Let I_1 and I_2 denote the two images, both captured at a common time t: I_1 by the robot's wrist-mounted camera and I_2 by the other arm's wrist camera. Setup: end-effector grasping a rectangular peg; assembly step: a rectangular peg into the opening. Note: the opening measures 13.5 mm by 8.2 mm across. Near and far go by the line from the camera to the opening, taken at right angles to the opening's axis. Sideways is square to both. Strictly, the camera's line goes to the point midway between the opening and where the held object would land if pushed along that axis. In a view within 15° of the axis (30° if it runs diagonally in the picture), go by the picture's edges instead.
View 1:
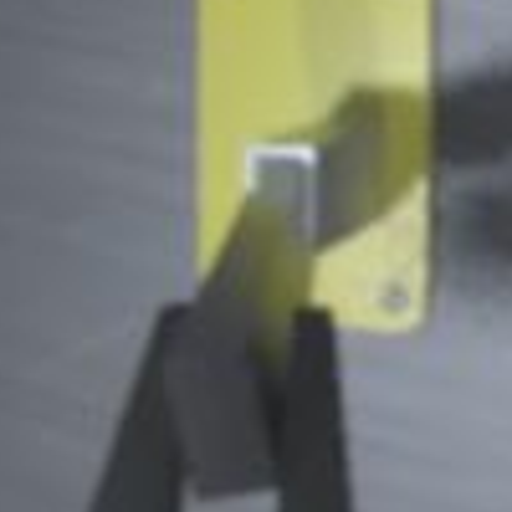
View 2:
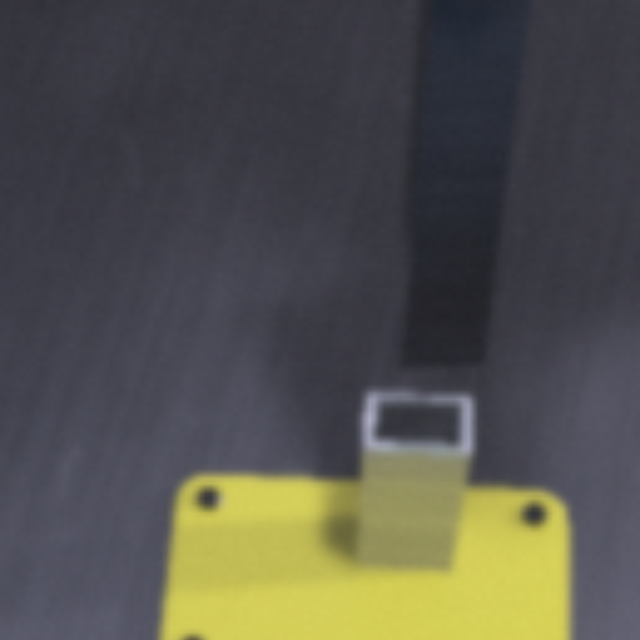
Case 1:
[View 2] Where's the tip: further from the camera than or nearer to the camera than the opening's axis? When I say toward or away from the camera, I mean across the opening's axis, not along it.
Further

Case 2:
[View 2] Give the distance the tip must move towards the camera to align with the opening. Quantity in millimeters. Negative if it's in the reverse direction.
5

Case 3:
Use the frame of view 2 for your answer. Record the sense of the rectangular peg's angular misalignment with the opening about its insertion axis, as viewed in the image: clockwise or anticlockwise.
anticlockwise

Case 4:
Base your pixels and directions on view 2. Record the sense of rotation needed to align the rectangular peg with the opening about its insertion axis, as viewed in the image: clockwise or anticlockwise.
clockwise
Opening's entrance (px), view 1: (280, 200)
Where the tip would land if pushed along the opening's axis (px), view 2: (432, 398)
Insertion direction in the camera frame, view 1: [0.30, -0.06, 0.95]

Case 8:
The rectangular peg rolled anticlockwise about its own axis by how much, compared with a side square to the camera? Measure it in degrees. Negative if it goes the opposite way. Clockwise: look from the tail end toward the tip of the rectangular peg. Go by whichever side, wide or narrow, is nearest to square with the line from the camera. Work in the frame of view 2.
15
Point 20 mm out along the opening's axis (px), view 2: (428, 330)
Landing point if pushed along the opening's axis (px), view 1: (309, 216)
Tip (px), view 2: (437, 353)

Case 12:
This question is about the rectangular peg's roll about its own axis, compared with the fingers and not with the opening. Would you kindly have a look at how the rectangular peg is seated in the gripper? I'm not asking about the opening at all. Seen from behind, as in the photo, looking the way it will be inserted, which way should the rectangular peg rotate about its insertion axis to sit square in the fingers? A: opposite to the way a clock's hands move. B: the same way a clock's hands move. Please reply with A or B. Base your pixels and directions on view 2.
B
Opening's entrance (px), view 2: (418, 421)

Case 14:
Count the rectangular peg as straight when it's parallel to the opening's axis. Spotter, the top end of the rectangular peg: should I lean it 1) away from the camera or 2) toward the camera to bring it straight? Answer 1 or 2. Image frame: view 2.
2

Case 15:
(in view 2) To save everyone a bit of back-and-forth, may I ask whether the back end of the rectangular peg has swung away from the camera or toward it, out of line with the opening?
Away
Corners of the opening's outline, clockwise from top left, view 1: (254, 151), (307, 155), (307, 249), (254, 244)
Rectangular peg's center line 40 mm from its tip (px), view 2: (466, 78)
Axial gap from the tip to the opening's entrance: 10 mm
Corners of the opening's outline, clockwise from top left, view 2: (374, 398), (463, 402), (462, 446), (372, 441)
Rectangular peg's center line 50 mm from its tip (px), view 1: (249, 333)
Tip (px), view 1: (282, 229)

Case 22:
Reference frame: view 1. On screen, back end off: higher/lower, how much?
Lower, 9°

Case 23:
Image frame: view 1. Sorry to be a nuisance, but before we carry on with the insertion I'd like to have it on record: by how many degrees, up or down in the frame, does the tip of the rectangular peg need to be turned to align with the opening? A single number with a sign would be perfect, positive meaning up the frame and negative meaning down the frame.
-9°

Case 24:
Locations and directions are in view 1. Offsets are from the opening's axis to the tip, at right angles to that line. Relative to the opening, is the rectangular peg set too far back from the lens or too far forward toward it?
Too far forward toward the lens, 3 mm.

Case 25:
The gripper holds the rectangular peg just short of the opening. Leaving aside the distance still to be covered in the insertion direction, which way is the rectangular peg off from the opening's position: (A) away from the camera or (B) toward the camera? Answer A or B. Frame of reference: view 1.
B
